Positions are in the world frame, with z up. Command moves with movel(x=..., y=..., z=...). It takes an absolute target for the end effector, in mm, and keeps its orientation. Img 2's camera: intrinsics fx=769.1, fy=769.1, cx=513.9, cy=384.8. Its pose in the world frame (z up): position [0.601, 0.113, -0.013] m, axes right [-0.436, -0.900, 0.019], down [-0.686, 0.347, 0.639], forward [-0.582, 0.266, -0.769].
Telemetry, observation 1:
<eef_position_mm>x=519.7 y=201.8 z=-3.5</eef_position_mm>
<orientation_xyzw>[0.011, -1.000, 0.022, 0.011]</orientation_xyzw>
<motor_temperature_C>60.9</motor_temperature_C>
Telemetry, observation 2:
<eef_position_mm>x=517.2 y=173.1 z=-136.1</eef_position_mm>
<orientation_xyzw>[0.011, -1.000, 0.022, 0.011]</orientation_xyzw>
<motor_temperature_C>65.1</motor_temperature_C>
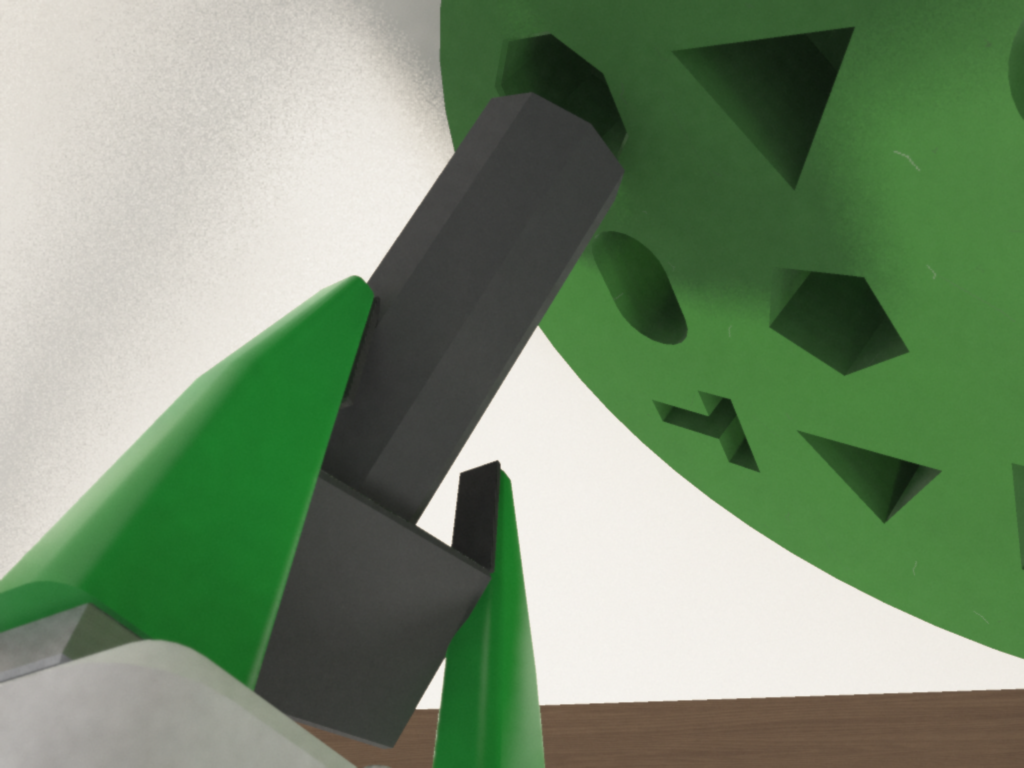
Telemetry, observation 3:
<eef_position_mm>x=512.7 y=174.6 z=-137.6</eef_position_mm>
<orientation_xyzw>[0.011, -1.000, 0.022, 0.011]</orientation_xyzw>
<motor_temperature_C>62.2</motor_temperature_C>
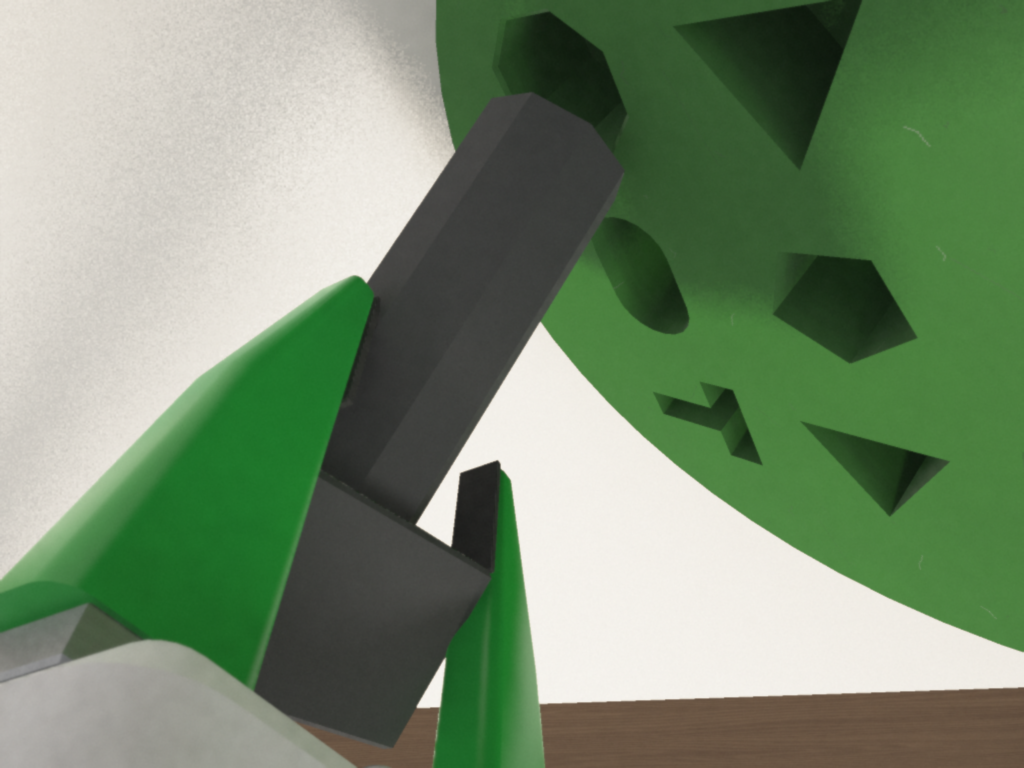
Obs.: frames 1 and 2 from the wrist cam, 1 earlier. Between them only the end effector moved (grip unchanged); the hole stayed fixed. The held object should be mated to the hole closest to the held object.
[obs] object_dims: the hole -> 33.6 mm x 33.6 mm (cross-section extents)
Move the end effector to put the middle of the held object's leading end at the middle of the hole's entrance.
movel(x=521.5, y=169.7, z=-146.2)
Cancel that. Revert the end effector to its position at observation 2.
movel(x=517.2, y=173.1, z=-136.1)
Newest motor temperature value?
62.2 C
